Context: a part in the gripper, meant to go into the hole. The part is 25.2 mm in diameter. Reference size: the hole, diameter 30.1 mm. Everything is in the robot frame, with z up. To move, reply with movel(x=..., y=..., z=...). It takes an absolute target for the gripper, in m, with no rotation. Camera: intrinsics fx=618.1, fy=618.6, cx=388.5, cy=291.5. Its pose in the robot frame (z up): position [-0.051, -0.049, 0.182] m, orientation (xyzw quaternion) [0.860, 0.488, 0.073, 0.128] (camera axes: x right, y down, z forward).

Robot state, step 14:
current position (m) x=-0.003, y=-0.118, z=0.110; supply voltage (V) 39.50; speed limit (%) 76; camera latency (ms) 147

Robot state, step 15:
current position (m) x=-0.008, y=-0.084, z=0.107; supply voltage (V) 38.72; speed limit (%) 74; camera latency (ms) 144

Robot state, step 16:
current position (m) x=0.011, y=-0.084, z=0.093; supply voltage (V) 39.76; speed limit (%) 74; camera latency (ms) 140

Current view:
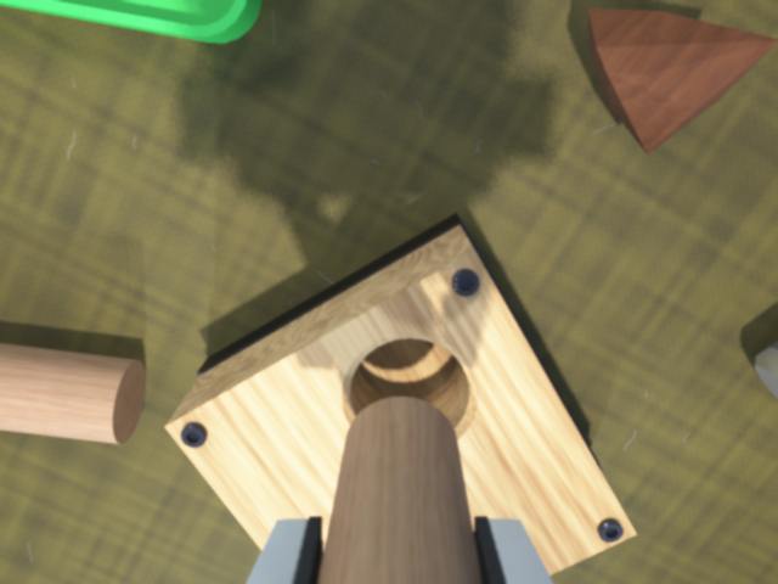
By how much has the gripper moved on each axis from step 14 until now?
x=0.014, y=0.034, z=-0.017
